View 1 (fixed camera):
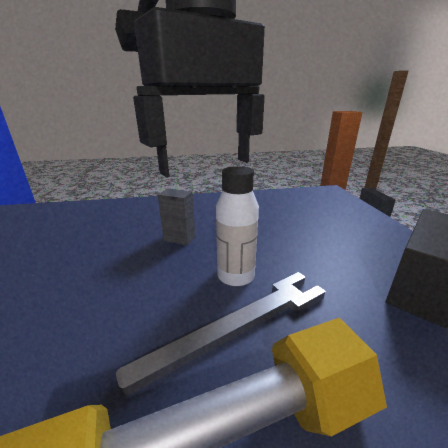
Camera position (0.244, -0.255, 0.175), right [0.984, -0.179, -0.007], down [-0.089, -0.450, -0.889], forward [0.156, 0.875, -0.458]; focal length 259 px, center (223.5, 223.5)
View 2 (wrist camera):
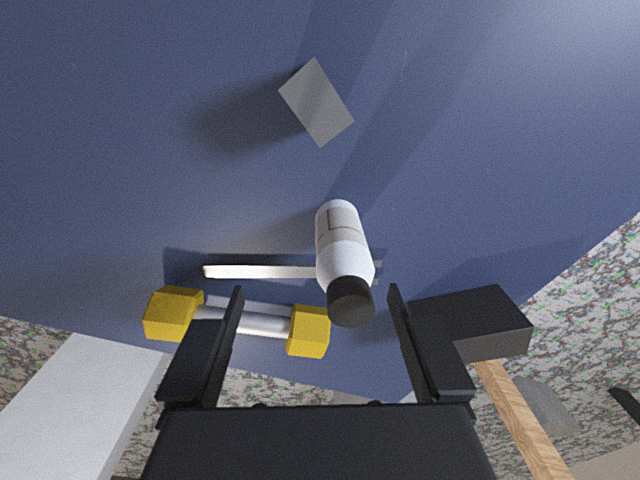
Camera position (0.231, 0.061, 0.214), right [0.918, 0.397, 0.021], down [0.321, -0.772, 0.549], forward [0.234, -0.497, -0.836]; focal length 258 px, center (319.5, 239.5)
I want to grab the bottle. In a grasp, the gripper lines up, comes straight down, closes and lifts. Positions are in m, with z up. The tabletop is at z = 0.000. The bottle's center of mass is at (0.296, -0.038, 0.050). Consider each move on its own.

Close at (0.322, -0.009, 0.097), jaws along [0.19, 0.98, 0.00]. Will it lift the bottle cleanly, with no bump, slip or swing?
No

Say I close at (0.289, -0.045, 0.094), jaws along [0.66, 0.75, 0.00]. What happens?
It's held firmly, and lifts cleanly.

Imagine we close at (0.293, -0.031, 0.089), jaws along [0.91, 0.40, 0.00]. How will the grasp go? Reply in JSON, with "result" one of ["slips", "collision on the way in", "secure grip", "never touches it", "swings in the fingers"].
{"result": "secure grip"}

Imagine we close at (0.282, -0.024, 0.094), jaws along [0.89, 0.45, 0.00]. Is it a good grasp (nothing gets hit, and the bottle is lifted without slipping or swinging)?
No.

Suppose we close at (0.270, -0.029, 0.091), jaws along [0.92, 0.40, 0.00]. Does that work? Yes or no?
No

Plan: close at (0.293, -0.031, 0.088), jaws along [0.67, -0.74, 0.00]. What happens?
It's held firmly, and lifts cleanly.

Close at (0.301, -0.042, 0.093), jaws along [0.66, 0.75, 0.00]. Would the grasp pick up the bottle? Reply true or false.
true

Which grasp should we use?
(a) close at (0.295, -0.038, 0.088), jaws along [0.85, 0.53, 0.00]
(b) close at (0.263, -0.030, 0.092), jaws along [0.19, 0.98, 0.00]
(a)

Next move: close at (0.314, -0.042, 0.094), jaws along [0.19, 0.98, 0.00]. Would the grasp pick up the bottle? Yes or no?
No

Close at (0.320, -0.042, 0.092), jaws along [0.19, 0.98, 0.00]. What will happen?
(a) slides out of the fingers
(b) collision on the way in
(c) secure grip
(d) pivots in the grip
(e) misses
e
